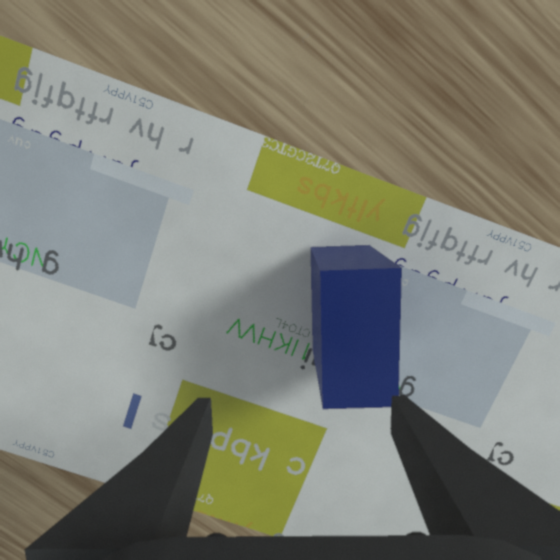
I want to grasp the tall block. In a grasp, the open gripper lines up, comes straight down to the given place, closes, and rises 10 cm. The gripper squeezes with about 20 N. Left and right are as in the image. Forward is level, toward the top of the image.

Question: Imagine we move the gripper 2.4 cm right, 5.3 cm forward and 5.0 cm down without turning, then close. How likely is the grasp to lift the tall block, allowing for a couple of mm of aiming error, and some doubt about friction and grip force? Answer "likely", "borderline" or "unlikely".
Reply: borderline

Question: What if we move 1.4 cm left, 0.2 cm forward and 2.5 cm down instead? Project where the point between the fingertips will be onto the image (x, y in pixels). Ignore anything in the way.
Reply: [264, 377]

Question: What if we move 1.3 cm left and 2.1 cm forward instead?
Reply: [262, 355]
